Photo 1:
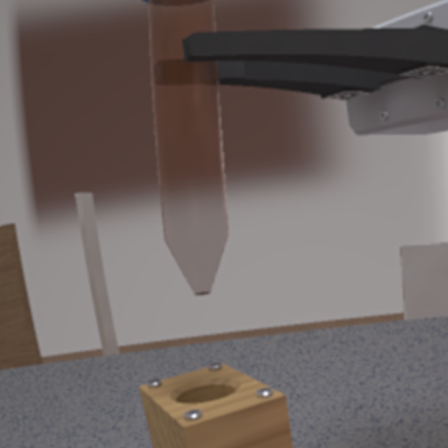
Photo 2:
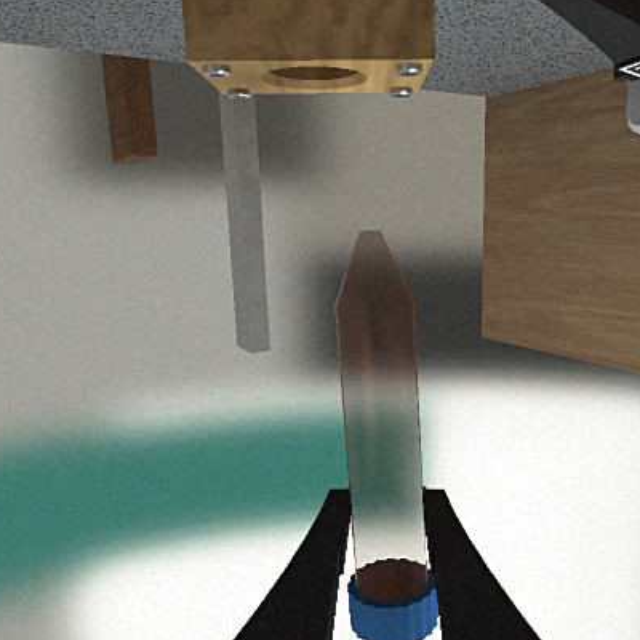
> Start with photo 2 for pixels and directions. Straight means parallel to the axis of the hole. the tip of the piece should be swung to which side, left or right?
right
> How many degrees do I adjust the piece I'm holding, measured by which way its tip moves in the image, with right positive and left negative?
2°
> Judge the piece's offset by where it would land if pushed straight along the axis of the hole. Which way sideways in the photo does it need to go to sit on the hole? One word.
left
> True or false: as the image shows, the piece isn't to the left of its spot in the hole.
True
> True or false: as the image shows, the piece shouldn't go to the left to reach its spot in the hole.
False
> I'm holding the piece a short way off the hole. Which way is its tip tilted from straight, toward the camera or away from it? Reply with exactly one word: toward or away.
away
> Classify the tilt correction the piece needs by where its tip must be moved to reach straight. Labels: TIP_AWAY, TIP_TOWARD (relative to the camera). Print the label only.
TIP_TOWARD
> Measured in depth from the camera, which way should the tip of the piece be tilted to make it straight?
Toward the camera
